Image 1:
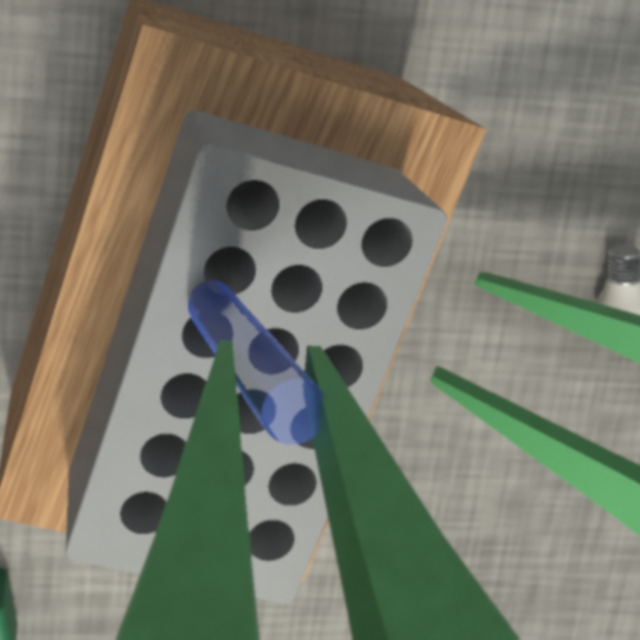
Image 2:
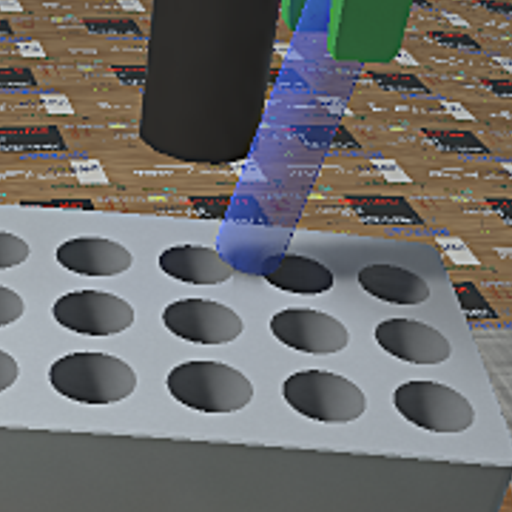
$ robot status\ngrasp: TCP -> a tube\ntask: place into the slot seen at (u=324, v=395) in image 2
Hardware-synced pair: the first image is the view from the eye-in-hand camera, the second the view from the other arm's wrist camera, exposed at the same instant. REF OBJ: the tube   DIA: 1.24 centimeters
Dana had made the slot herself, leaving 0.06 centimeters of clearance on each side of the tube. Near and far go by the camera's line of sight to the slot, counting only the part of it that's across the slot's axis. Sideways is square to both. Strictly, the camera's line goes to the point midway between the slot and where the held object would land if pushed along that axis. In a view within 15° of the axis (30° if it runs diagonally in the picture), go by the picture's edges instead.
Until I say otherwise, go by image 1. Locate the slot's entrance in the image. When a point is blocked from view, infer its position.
[362, 306]
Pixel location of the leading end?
[210, 303]
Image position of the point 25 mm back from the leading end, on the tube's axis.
[234, 333]
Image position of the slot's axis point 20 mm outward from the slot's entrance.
[385, 342]
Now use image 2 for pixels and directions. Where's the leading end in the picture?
[246, 257]
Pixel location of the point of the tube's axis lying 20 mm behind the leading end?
[282, 165]
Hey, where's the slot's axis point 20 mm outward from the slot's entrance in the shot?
[349, 290]
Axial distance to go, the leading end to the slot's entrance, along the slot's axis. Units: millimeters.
1.1 mm
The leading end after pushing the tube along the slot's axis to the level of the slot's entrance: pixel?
[245, 262]
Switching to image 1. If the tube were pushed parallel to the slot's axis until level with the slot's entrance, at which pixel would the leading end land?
[209, 301]
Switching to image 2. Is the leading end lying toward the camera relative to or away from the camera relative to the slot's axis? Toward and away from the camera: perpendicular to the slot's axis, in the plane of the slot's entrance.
away
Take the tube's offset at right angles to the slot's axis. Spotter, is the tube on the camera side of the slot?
No
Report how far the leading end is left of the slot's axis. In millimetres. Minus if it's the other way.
17.8
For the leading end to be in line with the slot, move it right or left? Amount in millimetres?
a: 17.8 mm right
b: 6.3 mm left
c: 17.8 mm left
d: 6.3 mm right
a
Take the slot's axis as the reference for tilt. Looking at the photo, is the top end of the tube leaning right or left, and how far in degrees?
Right, 10°
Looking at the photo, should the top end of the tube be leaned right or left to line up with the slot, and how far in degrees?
Left, 10°
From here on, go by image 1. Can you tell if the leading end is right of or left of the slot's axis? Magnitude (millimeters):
left, 35.2 mm
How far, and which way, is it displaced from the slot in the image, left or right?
35.2 mm left
